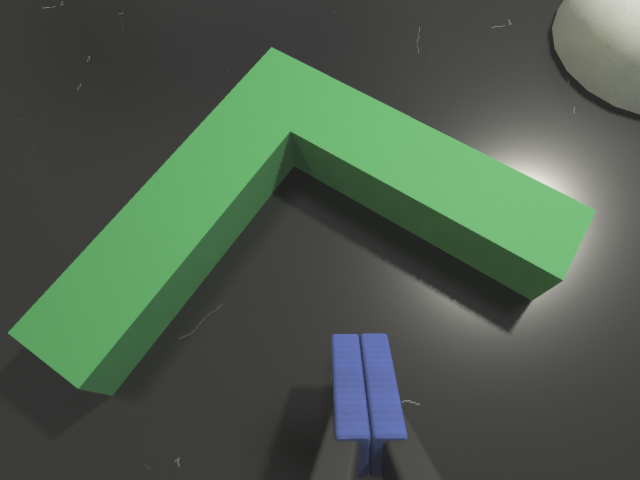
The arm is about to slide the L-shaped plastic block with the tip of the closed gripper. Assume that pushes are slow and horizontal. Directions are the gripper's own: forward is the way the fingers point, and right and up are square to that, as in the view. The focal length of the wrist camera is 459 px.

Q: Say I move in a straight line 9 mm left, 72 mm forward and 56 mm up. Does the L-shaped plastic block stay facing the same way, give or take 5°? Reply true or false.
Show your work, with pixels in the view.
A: The push goes from (358, 352) to (321, 83).
In the view, it goes mostly up.
The center of mass is at (300, 197). Projected to the push's height, it's at (299, 189).
The push's line passes right of the center of mass.
Pushing up, right of the center of mass, turns it counterclockwise.
Answer: false
